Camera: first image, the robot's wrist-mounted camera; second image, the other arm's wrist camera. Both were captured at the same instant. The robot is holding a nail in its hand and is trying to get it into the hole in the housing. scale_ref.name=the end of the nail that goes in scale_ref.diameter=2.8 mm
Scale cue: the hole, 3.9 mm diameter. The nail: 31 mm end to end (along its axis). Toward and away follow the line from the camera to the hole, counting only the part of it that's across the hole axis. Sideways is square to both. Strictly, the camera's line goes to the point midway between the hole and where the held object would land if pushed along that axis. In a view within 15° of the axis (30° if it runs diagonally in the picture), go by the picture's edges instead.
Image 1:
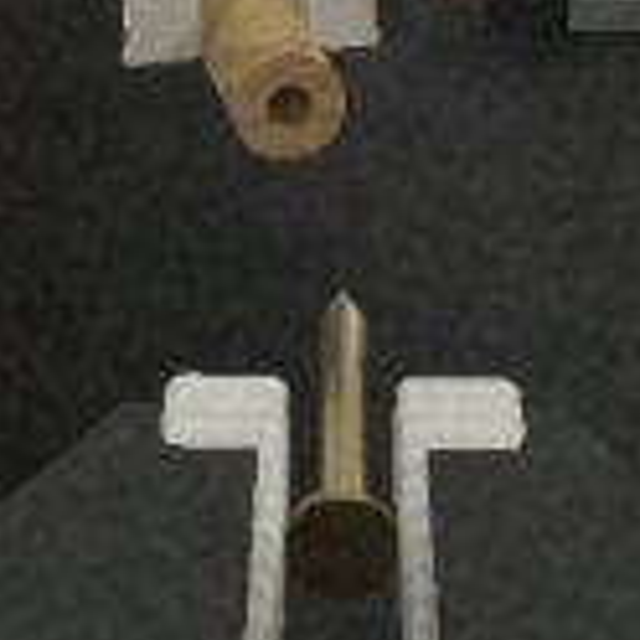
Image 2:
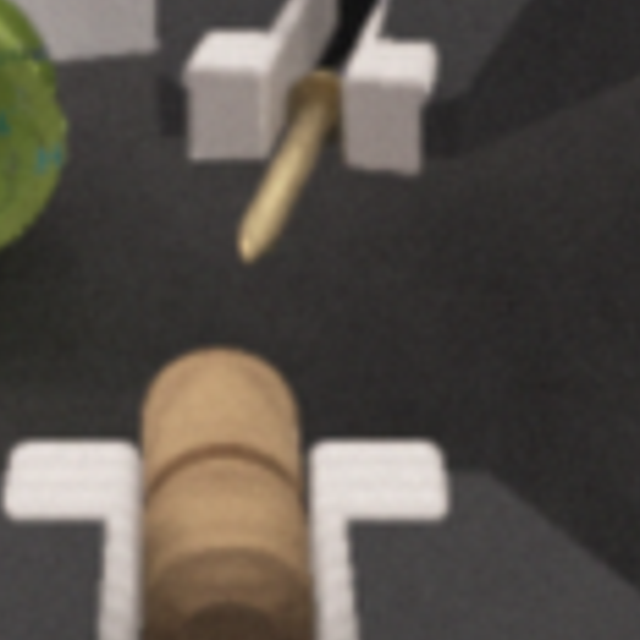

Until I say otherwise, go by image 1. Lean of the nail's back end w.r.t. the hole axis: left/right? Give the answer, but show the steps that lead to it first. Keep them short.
Tip at [341, 293]
30 mm back along its center line: [342, 543]
If it were straight, that would be at [474, 554]
The difference has a component of 111.5 px left
At about 18.52 px/mm, that's 111.5 / 18.52 = 6.0 mm
Its back end leans asin(6.0 / 30) = 12° that way, so its tip points right
=> Left
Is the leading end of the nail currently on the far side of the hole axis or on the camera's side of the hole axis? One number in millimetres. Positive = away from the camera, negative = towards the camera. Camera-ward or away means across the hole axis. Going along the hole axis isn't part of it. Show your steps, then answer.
Image 1: tip at [341, 293], hole at [289, 107]
Image 2: tip at [246, 261], hole at [219, 419]
Let g be the gap along the axis, d the offset away from image 1's camera, and s the offset to the right in image 1
s ≈ -3.0 mm
In image 1 it looks 12.6 mm out along the axis: 0.44 g + 0.9 d + 0.02 s = 12.6
In image 2 it looks 11.1 mm out along the axis: 0.47 g - 0.79 d + 0.4 s = 11.1
Solving: g = 27.3 mm, d = 0.7 mm
=> 0.7
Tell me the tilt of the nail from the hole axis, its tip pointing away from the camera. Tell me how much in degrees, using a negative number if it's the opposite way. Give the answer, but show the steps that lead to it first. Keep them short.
Tip at [341, 293]
30 mm back along its center line: [342, 543]
If it were straight, that would be at [474, 554]
The difference has a component of 61.8 px towards the camera
At about 15.35 px/mm, that's 61.8 / 15.35 = 4.0 mm
Its back end leans asin(4.0 / 30) = 8° that way, so its tip points away from the camera
=> 8
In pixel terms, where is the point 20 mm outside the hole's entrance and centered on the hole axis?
[351, 218]
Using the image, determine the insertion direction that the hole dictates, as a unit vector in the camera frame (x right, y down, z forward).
[-0.18, -0.30, 0.94]
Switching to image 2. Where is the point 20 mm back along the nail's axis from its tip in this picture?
[298, 154]
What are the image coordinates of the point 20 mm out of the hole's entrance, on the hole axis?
[213, 281]
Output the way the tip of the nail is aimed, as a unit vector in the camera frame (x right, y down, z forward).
[-0.26, 0.30, -0.92]
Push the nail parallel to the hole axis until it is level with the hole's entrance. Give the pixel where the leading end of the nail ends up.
[261, 445]
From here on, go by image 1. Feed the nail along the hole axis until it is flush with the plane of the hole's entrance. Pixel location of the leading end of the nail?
[258, 131]
